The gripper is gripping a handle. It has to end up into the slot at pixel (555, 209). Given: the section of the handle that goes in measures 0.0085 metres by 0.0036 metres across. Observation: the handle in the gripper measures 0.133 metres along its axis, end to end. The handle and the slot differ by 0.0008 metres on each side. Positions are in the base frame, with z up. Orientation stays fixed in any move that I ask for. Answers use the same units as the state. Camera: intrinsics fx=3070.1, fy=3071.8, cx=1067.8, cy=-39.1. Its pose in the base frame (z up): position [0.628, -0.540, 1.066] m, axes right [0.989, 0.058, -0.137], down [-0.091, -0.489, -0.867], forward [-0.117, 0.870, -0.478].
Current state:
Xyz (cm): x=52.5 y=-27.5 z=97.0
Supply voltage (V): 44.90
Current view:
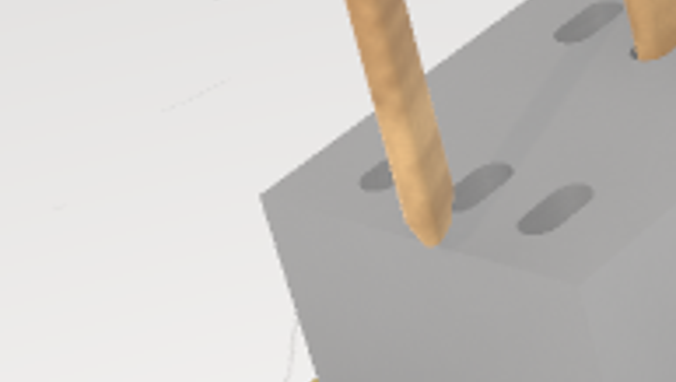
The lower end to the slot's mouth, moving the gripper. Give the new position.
x=53.6 y=-26.8 z=96.7
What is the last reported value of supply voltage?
44.90 V
